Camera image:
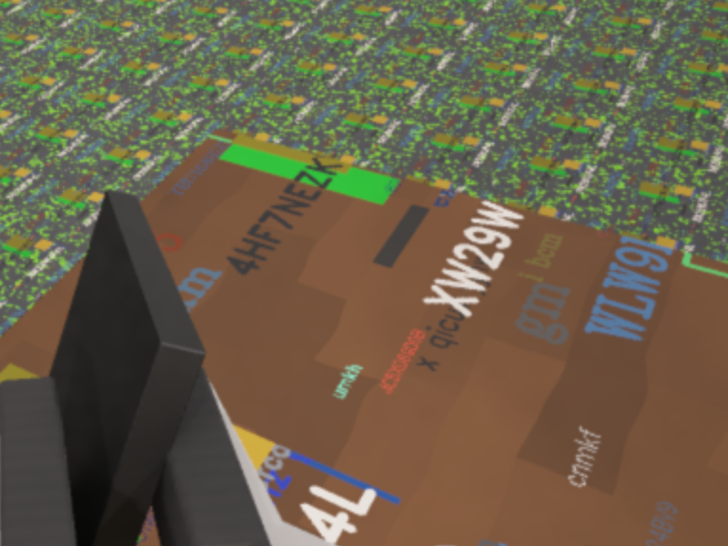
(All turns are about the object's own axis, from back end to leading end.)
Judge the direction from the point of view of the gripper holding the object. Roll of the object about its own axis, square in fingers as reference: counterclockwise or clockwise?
Clockwise
